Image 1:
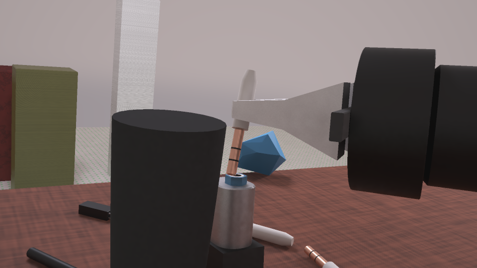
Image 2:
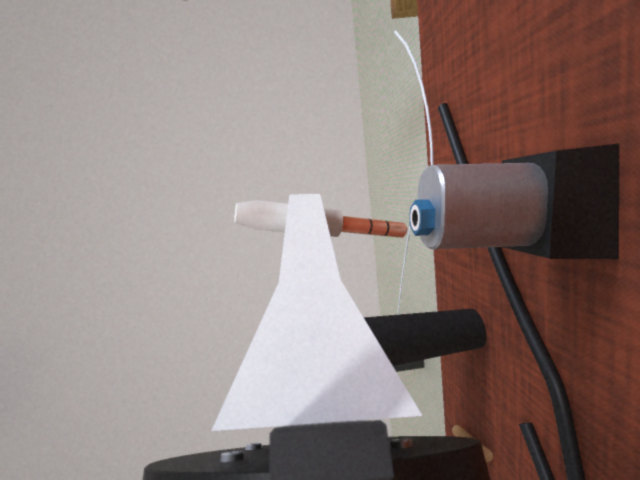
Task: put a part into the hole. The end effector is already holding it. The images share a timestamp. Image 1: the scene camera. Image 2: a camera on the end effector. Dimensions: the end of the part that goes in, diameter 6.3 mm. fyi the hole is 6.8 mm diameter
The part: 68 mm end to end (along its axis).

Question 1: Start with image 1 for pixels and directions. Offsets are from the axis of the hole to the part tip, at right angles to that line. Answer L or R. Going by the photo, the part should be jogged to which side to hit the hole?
R
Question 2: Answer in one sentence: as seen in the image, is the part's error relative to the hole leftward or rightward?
Its error is leftward.
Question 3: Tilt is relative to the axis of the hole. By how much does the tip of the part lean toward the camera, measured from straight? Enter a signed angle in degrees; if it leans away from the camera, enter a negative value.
15°
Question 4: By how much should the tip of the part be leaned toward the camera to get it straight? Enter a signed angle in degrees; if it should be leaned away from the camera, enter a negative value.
-15°
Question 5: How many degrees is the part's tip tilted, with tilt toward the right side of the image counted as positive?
-8°
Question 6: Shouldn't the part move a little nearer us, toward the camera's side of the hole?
No
